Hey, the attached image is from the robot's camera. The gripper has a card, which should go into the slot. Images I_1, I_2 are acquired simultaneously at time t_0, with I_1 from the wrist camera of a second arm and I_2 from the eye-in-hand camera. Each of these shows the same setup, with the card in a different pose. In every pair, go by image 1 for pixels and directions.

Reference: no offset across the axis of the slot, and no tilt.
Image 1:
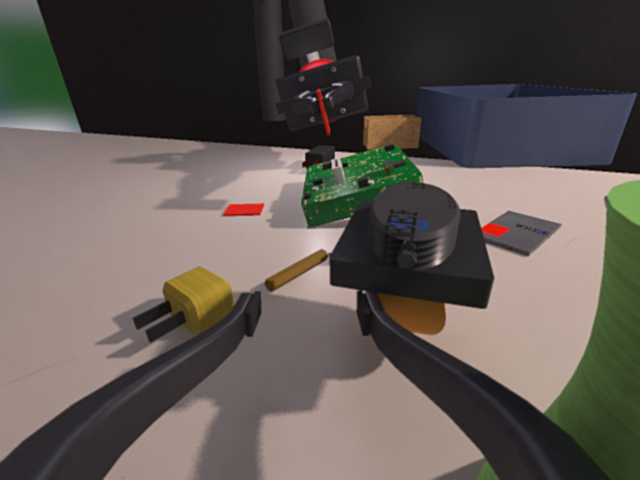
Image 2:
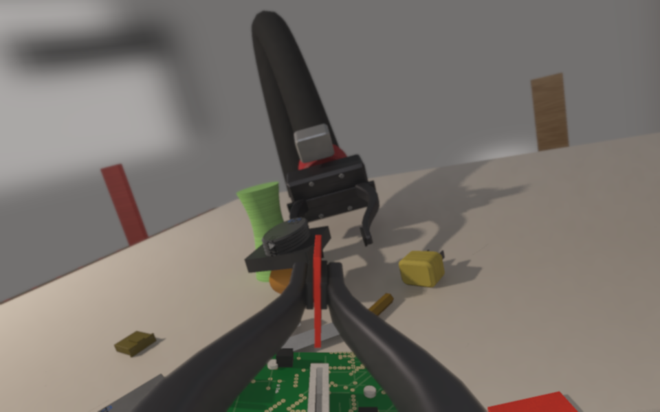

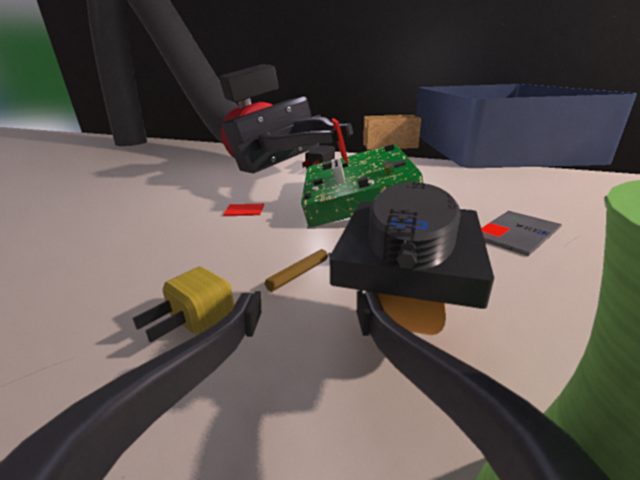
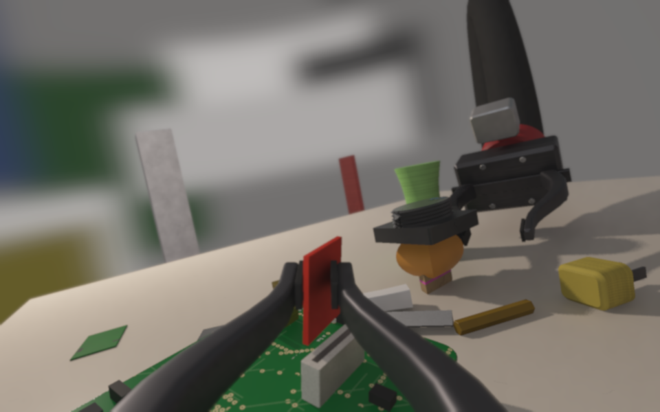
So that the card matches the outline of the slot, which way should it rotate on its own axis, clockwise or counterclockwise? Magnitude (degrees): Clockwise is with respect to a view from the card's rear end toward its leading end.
Clockwise, 7°
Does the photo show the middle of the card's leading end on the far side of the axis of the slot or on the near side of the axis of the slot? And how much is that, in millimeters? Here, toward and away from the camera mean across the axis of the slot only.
Near side, 3 mm
